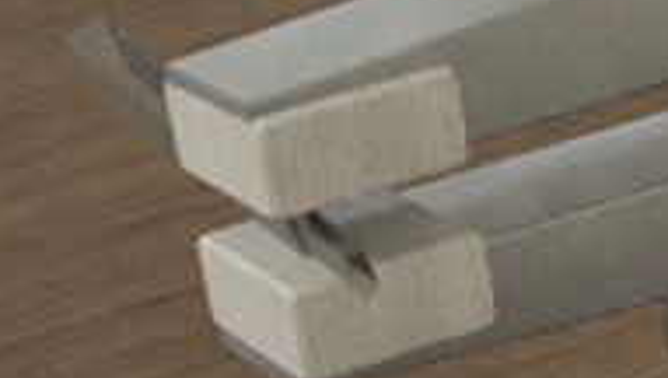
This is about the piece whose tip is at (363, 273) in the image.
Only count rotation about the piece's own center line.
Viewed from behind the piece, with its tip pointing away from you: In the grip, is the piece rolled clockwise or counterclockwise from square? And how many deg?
17.1° clockwise

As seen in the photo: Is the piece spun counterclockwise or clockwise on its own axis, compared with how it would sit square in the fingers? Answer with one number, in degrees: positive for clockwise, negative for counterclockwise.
-17.1

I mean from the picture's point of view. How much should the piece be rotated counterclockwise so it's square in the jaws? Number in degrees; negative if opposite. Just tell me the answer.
-17.1

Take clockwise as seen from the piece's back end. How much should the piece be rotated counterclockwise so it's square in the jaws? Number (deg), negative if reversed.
17.1
